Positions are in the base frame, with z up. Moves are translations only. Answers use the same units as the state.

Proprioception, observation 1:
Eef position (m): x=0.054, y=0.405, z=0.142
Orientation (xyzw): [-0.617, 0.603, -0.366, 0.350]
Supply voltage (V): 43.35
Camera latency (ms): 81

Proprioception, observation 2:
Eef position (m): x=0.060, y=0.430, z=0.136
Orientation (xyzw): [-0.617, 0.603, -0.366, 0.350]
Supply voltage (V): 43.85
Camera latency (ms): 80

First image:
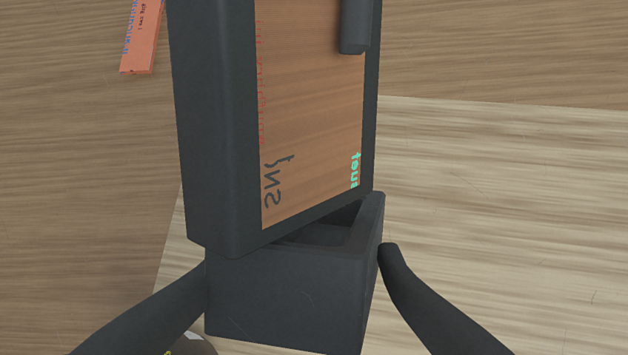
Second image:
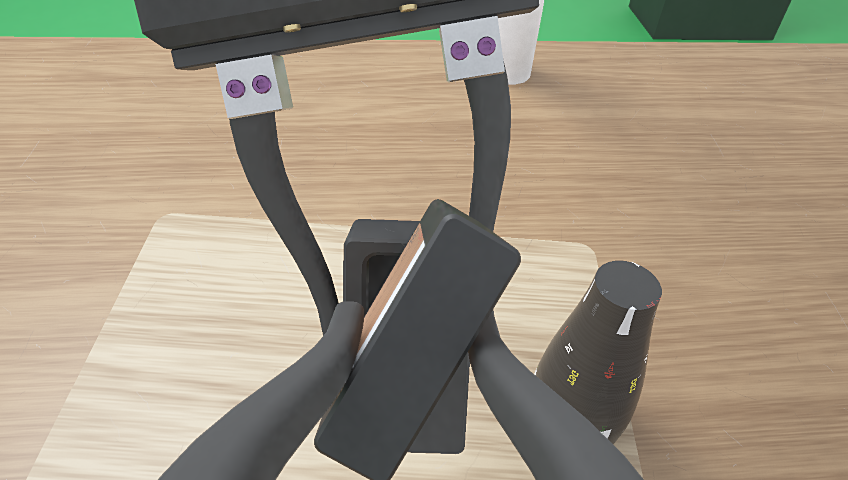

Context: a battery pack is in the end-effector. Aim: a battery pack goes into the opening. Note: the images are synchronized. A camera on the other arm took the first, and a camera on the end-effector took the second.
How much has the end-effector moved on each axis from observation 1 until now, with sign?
x=0.006, y=0.025, z=-0.006
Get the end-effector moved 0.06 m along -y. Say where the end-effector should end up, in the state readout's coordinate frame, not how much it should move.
x=0.060, y=0.370, z=0.136
